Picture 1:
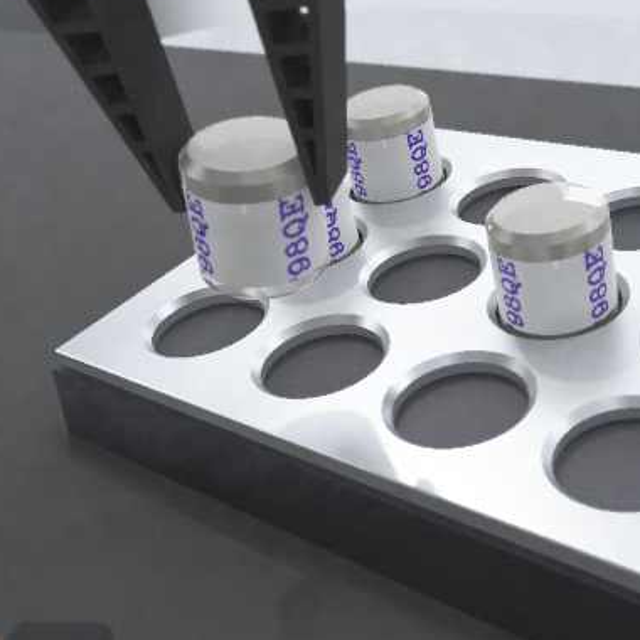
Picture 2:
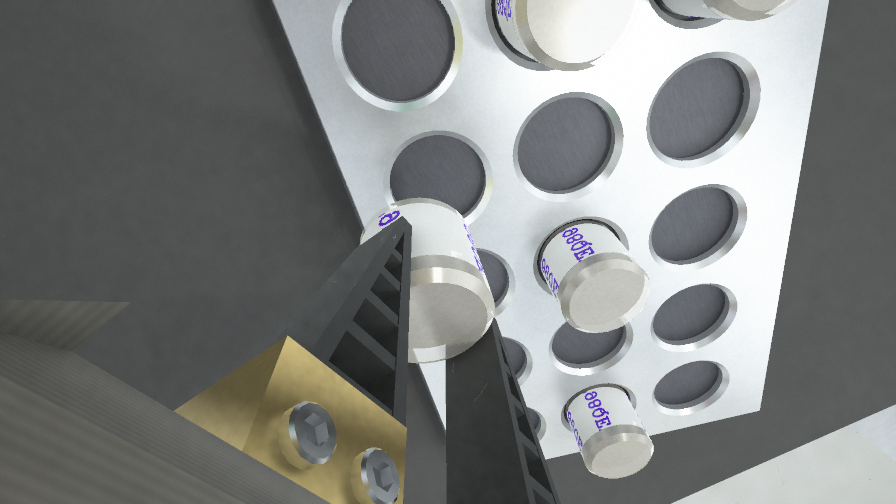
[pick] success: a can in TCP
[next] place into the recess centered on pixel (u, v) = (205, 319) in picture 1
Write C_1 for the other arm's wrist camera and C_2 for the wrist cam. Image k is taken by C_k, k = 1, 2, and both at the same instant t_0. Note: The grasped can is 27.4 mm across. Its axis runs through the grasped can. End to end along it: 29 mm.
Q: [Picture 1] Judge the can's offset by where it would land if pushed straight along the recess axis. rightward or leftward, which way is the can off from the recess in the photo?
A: rightward
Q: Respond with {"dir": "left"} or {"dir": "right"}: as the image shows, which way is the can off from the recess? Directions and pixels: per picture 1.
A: {"dir": "right"}
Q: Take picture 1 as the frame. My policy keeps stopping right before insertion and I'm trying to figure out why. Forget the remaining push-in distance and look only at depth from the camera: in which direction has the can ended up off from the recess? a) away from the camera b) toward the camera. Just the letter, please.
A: b
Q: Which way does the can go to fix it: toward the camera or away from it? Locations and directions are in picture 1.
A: Away from the camera, 38.6 mm.
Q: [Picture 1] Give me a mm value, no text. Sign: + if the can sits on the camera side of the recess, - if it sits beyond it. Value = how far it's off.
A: 38.6
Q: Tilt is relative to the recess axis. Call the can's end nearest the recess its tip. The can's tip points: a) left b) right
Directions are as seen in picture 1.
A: a
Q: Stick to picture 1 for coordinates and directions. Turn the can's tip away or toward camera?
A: toward
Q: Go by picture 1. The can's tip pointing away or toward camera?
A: away
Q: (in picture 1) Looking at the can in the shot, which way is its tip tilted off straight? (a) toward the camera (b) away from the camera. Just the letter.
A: b
